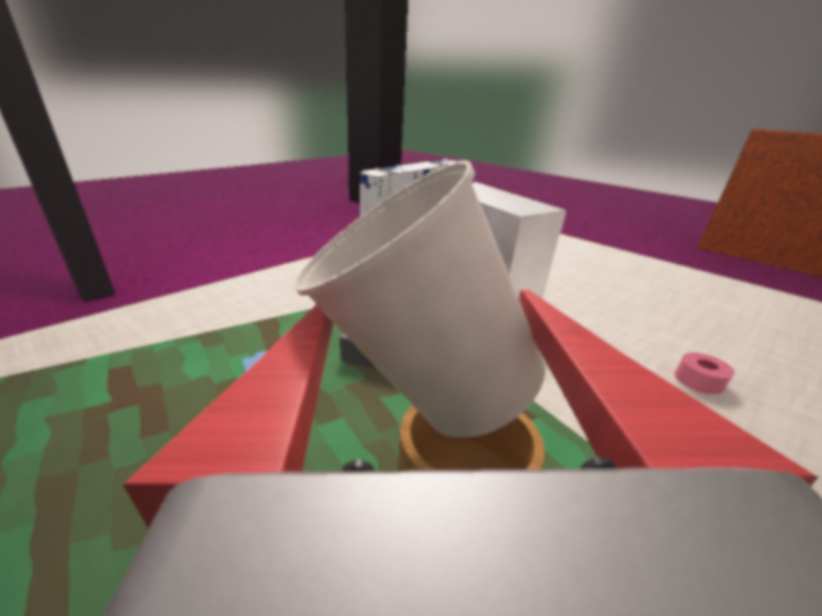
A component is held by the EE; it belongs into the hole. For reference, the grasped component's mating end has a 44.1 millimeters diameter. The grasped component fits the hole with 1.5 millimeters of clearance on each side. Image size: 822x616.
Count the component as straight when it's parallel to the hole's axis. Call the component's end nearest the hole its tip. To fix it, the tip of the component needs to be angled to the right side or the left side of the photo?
It needs to be angled to the left side.
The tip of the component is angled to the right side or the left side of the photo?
It is angled to the right side.
